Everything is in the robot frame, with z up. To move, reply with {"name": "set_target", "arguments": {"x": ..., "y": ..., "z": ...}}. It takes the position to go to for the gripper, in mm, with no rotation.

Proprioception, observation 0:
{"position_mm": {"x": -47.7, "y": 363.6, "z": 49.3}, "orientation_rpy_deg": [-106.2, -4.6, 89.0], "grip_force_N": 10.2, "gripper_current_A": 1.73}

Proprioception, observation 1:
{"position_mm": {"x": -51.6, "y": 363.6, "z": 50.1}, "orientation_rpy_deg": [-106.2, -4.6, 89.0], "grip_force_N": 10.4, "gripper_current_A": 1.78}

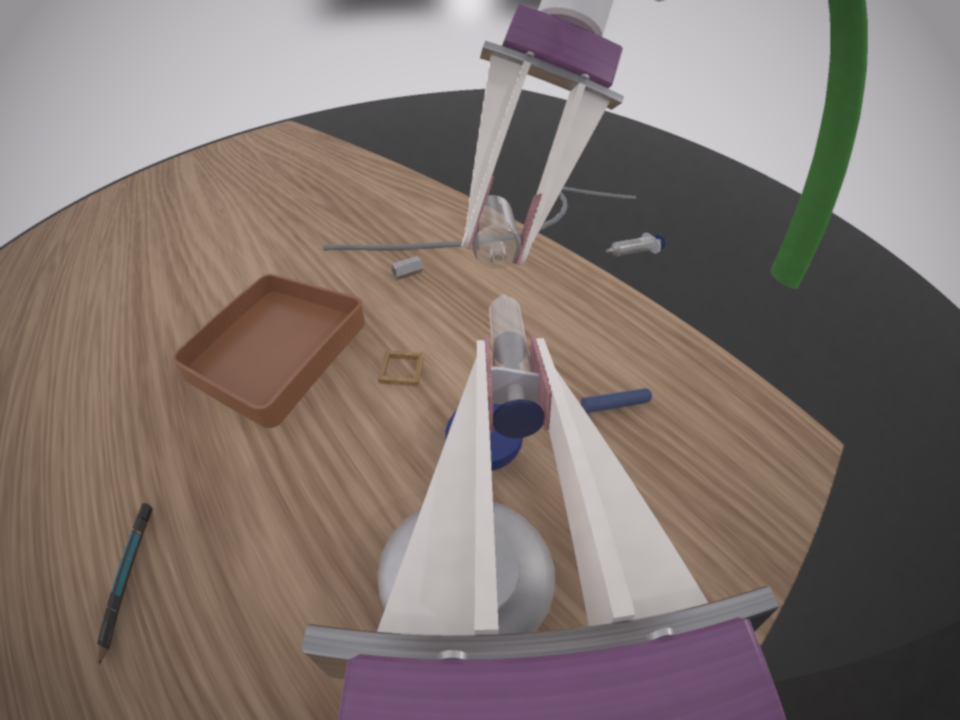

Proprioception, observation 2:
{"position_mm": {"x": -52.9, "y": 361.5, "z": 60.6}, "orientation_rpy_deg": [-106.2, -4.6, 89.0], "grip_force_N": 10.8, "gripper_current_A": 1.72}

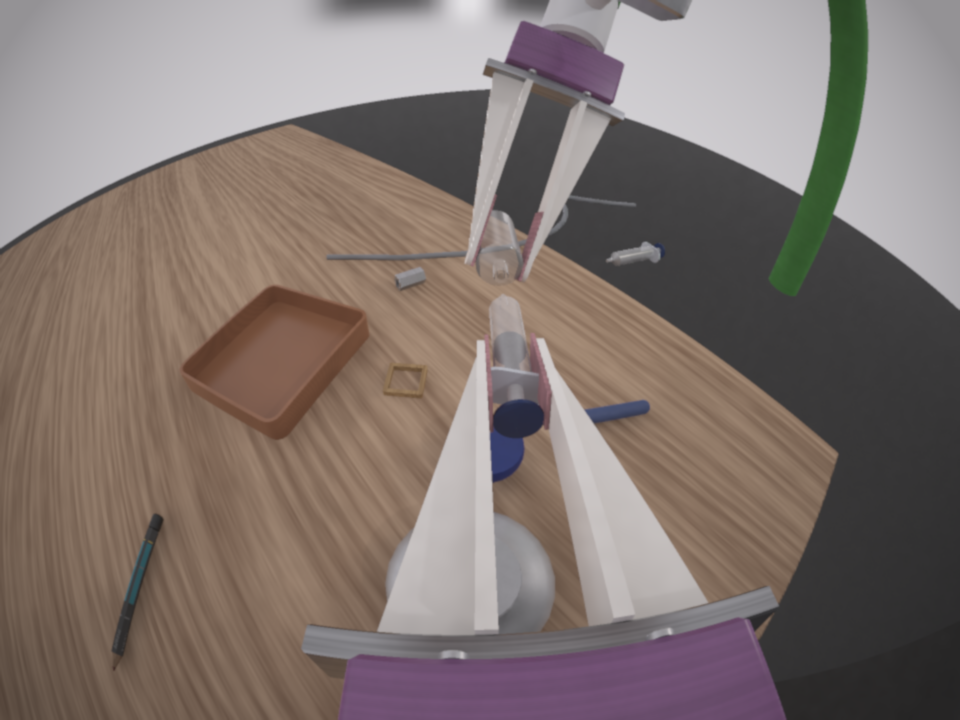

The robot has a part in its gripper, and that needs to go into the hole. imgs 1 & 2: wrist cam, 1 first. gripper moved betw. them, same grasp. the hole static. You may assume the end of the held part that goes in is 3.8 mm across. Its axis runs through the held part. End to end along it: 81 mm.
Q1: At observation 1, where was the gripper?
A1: {"x": -51.6, "y": 363.6, "z": 50.1}
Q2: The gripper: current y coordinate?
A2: 361.5
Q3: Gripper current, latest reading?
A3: 1.72 A
